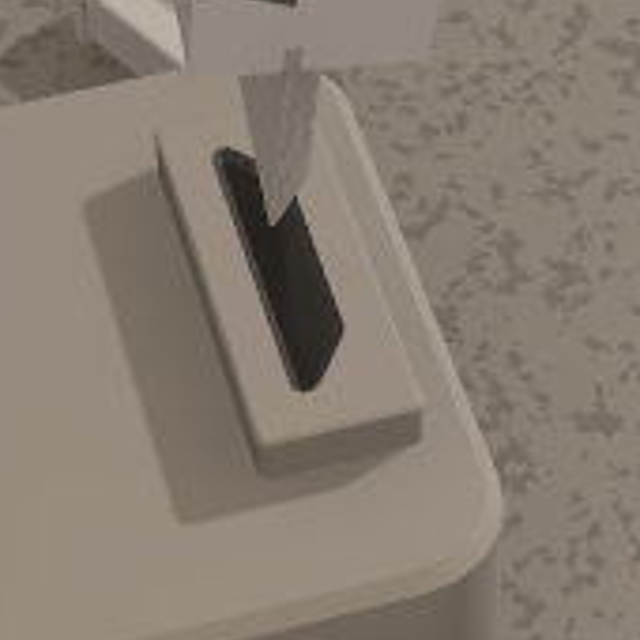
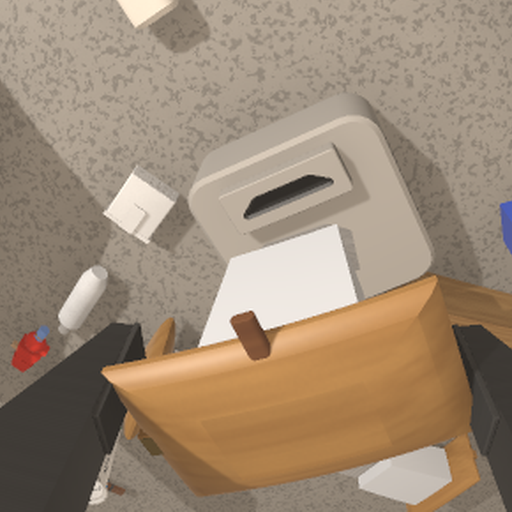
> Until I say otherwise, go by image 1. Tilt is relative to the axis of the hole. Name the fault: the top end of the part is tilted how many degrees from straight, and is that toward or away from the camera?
2 degrees toward the camera
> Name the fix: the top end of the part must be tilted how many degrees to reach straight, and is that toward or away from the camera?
2 degrees away from the camera
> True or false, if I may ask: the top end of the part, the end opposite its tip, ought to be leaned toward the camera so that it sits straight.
False
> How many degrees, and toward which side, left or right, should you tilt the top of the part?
6 degrees, left
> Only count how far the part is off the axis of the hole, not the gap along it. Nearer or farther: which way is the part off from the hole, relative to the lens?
Nearer
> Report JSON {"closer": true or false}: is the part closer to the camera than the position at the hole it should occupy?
{"closer": true}
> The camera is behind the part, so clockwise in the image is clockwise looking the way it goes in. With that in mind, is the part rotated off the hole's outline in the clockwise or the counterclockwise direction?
It's rotated off in the clockwise direction.
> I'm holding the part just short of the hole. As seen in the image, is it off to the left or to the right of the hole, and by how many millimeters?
To the left, 0.9 mm
